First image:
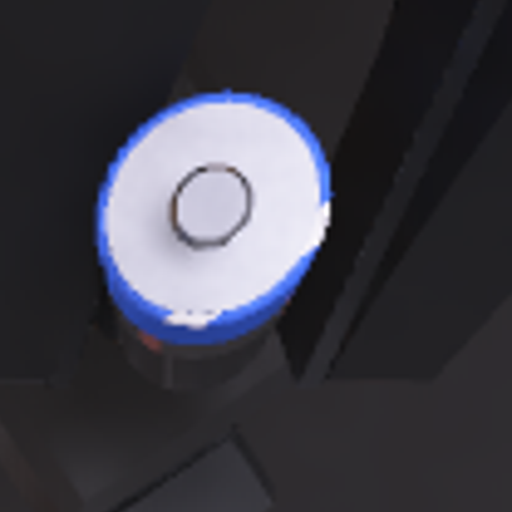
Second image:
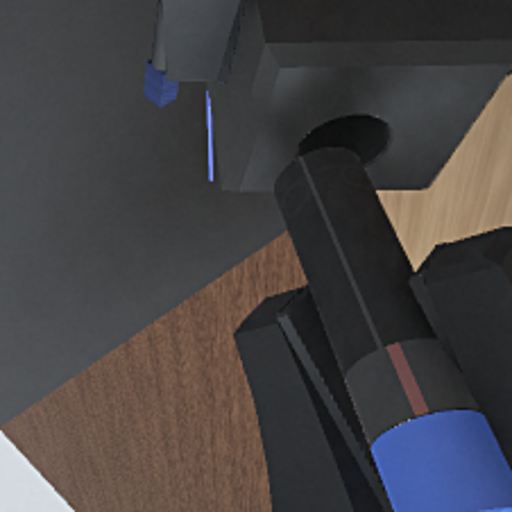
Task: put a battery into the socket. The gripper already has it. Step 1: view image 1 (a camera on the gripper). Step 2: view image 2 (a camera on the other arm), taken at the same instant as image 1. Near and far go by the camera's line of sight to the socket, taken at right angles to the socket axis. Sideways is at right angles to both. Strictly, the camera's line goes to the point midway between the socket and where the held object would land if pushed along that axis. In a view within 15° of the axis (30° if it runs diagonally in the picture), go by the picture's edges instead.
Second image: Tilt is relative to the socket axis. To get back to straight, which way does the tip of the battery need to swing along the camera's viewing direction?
Toward the camera

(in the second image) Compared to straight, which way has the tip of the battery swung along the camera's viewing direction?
Away from the camera

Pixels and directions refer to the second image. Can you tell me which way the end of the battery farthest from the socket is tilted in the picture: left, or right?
Right

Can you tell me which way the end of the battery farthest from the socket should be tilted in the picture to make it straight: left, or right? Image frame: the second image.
Left

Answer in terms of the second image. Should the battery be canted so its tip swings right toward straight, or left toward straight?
Right

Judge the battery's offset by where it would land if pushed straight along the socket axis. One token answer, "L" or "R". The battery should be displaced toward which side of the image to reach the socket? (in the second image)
R

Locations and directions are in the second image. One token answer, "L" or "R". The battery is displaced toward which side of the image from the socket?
L

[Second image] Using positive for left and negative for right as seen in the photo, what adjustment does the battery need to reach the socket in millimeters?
-3.8 mm

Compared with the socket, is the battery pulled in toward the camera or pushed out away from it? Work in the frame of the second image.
Pulled in

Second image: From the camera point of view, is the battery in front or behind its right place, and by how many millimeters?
In front, 2.1 mm
